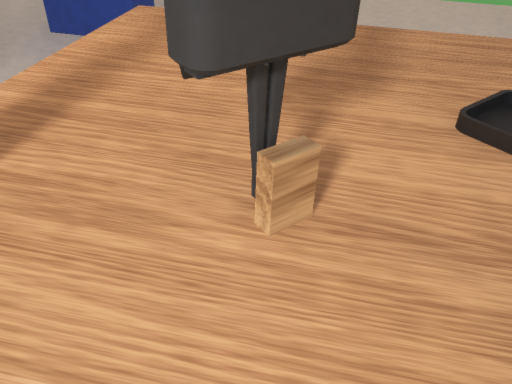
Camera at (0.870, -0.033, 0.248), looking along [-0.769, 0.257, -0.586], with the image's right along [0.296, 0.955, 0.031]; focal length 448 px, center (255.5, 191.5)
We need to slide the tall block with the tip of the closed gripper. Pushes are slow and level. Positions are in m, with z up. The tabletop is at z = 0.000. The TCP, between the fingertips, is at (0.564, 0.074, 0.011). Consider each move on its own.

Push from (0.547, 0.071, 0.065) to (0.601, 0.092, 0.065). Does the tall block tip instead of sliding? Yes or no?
Yes

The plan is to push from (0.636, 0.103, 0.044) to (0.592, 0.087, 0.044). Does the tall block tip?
Yes

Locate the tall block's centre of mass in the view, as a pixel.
(286, 186)

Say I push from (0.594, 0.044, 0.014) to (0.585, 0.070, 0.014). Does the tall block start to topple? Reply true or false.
false

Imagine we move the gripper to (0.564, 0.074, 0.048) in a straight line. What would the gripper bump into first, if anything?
Nothing

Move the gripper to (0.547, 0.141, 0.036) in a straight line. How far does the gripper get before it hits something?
All the way

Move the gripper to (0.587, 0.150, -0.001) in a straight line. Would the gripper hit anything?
Yes

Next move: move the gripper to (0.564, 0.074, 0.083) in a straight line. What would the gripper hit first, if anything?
Nothing
